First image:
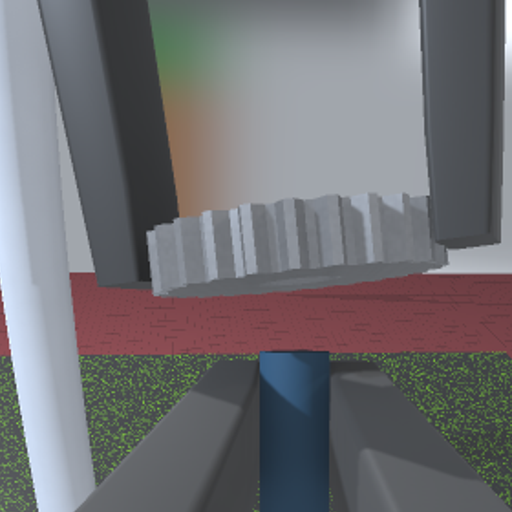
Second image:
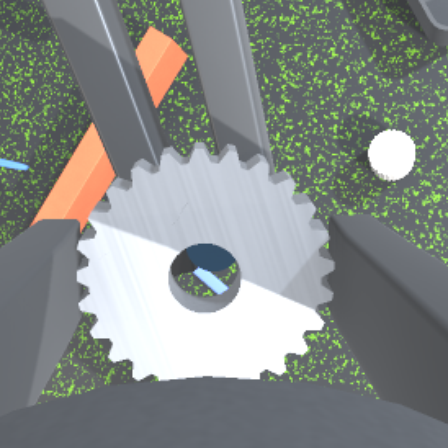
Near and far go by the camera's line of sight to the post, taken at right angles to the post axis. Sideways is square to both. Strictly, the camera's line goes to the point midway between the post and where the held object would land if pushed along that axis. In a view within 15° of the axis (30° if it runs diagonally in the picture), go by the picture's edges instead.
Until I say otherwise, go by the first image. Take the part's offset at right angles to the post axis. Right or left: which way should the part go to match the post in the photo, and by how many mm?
Left, 0.9 mm
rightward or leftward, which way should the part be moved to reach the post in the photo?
leftward
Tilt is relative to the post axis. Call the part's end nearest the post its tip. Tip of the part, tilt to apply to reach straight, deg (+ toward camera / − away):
-2°
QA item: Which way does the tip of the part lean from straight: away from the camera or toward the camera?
The tip leans 2° toward the camera.
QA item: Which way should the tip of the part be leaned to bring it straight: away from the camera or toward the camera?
The tip should be leaned 2° away from the camera.
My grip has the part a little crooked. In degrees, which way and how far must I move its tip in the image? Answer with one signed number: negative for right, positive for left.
6°
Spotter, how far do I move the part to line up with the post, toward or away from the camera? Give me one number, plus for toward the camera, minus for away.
+0.8 mm
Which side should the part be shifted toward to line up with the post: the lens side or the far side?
the lens side
